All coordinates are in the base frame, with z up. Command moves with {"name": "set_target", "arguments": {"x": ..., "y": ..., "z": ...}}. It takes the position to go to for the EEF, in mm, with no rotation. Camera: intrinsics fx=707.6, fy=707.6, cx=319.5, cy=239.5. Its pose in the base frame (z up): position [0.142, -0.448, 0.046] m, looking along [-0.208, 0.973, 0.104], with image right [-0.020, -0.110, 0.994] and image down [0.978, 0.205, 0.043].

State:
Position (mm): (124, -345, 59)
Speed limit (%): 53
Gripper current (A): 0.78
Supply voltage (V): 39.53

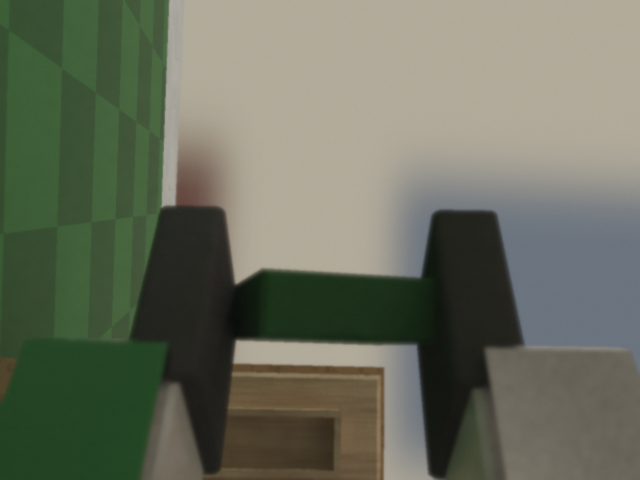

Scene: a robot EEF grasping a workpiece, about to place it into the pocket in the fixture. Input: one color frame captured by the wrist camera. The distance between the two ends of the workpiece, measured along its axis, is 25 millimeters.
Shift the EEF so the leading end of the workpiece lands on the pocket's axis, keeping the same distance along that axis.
{"name": "set_target", "arguments": {"x": 145, "y": -345, "z": 54}}
